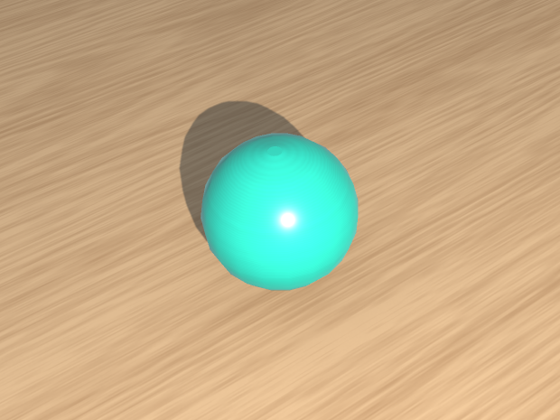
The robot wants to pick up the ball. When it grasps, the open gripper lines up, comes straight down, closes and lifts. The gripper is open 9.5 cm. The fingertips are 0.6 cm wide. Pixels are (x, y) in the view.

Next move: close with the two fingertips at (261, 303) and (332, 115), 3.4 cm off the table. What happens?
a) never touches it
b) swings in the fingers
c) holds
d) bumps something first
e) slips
c
